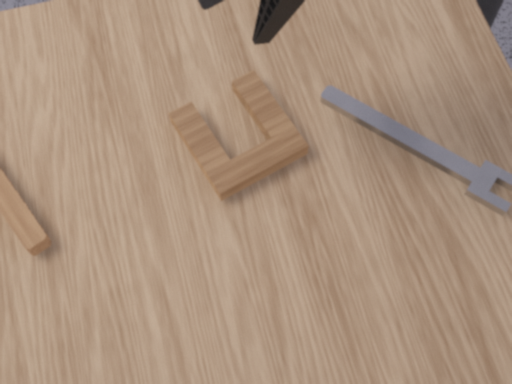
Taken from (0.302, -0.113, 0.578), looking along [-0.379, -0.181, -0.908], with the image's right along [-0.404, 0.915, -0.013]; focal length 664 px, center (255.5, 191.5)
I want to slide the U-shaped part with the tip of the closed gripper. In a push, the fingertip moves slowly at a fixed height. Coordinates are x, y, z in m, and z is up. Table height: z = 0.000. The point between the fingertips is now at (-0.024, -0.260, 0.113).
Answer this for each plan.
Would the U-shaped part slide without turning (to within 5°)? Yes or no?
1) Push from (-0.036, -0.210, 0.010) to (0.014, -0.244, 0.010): No
